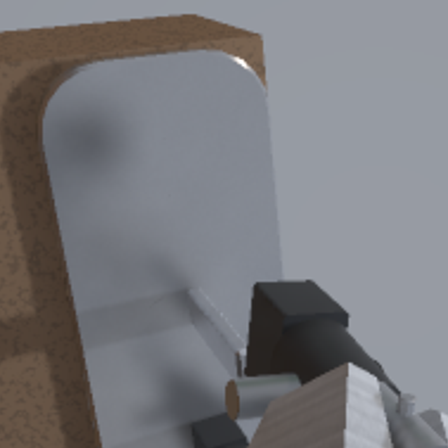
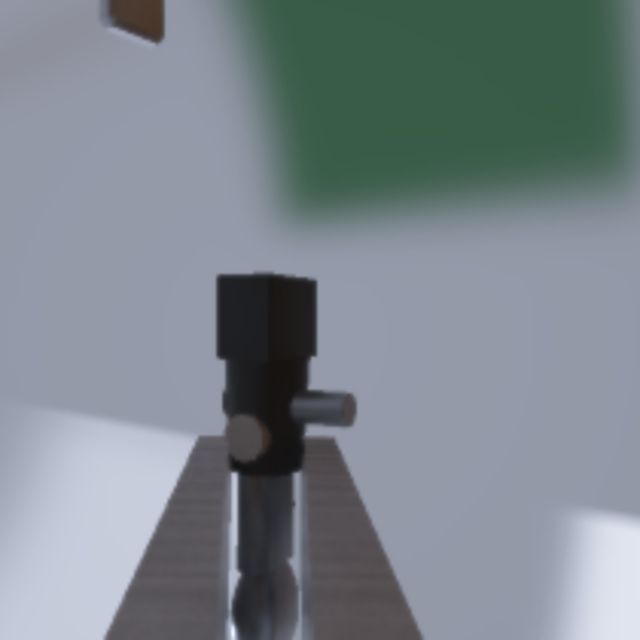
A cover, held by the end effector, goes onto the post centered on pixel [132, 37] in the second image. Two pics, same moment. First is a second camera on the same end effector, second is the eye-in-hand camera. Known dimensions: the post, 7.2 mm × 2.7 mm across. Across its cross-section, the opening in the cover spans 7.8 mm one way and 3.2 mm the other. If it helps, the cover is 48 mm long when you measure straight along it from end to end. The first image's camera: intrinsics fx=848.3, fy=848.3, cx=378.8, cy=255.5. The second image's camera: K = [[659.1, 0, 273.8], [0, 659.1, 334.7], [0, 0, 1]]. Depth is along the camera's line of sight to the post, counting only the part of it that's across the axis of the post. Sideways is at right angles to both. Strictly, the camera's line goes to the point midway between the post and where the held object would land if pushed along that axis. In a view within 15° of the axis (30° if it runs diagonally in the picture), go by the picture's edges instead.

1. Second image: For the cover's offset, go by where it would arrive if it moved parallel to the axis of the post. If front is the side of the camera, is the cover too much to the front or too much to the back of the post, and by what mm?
Too much to the back, 11 mm.

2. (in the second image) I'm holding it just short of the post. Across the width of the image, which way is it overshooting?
To the right.

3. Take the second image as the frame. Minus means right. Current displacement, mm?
-16 mm

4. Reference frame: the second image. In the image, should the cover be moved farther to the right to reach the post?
No
